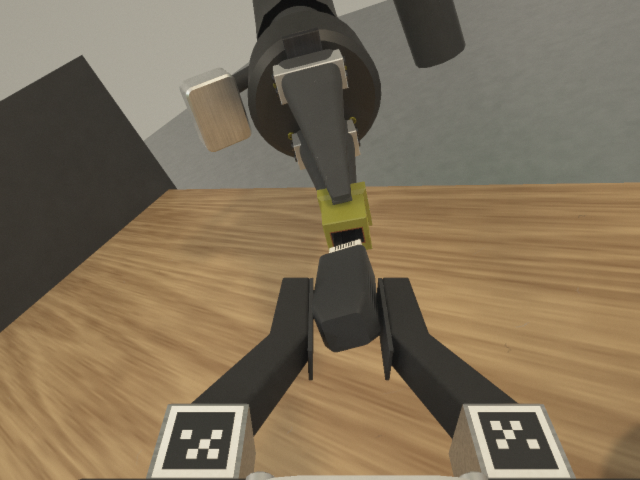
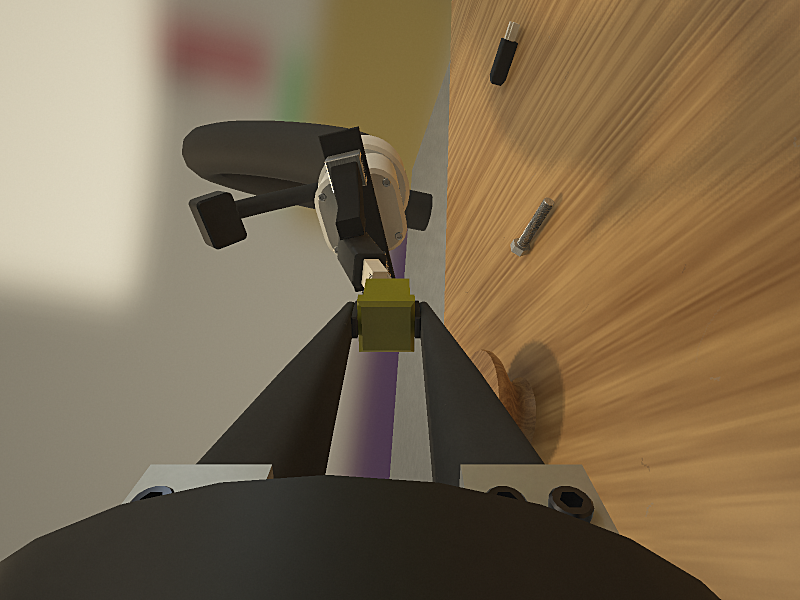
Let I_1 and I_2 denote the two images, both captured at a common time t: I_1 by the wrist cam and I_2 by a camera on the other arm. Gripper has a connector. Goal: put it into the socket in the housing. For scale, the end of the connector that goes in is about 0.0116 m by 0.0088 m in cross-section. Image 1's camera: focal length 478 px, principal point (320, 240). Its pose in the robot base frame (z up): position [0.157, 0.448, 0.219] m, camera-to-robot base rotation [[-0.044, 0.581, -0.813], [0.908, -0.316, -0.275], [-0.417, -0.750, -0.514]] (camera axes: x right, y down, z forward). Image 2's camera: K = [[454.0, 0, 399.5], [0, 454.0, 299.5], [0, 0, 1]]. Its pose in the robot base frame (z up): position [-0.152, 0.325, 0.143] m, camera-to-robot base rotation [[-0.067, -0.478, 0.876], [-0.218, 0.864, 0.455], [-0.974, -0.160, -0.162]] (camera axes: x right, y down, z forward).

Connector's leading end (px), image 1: (347, 251)
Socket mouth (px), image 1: (347, 237)
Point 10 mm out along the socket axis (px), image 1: (349, 254)
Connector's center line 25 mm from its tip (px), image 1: (346, 281)
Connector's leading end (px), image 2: (379, 284)
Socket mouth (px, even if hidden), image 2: (387, 298)
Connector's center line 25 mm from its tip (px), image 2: (364, 263)
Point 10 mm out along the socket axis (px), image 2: (388, 287)
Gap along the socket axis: 13.1 mm
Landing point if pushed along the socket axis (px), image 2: (377, 298)
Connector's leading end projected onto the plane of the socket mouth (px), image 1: (345, 229)

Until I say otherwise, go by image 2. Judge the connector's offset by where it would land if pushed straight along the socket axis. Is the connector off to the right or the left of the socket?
It's off to the left.

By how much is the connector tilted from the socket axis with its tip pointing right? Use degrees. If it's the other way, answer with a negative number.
+18

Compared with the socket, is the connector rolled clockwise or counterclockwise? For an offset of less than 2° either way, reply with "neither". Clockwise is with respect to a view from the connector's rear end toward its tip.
Counterclockwise

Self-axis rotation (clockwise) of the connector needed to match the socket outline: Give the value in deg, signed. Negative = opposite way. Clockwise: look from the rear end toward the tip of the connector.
+8

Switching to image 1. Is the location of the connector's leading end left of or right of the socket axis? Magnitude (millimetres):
0.5 mm left
